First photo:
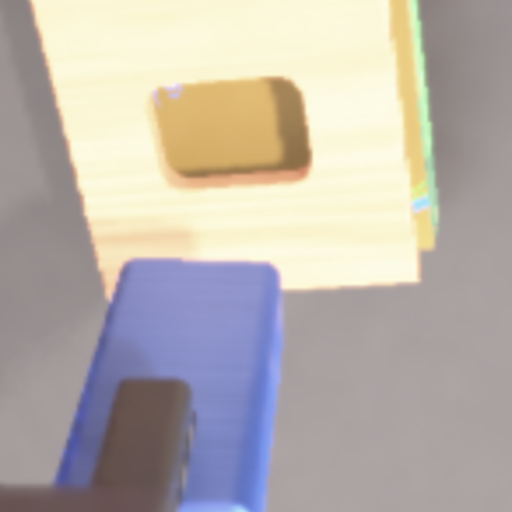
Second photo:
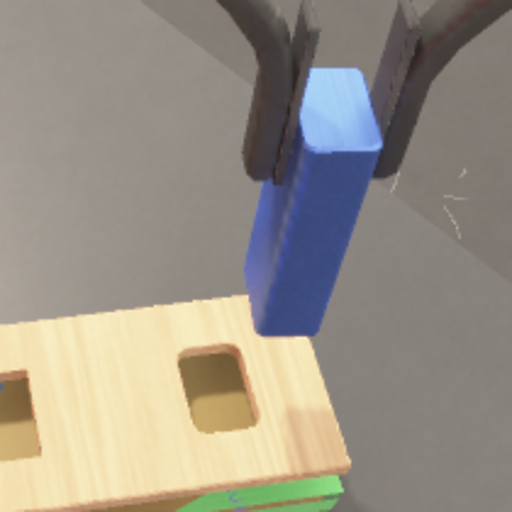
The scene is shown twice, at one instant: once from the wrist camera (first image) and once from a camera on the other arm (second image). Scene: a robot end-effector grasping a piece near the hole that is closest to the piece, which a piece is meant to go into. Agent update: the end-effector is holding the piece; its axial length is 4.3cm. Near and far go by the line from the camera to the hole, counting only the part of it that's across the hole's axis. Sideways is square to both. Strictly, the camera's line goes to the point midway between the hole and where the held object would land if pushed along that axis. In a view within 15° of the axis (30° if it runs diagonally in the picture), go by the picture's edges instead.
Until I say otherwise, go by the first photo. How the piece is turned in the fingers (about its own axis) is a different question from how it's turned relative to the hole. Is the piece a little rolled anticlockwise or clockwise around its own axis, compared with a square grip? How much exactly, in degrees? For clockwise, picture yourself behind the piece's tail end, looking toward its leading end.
0 degrees
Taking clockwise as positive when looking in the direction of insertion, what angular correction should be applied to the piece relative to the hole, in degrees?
-8°
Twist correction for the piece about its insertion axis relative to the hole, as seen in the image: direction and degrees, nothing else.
counterclockwise 8°
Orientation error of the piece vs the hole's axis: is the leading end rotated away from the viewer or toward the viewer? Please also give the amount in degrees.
Away, 4 degrees
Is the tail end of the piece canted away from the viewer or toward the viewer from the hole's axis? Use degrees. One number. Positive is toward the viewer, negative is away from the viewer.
4
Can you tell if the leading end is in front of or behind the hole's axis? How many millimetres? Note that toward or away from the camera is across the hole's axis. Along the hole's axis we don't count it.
Behind, 5 mm
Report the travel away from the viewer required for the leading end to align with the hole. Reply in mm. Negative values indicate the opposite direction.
-5
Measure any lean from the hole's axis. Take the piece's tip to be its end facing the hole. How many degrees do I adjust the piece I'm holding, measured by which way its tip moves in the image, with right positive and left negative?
4°
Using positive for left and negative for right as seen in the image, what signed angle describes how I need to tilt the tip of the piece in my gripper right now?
-4°
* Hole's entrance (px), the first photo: [229, 135]
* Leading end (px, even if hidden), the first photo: [202, 305]
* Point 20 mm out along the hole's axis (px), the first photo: [195, 215]
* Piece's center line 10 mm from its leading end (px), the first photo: [192, 354]
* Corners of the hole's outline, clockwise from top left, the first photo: [139, 88], [299, 74], [316, 181], [163, 193]
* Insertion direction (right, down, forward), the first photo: [0.11, -0.61, 0.78]
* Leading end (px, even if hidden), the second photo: [280, 299]
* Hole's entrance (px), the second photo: [217, 387]
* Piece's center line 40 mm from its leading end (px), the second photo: [330, 120]
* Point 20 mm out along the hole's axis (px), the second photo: [237, 333]
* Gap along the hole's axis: 28 mm
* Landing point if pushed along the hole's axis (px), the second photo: [247, 377]
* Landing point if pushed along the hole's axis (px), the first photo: [248, 184]
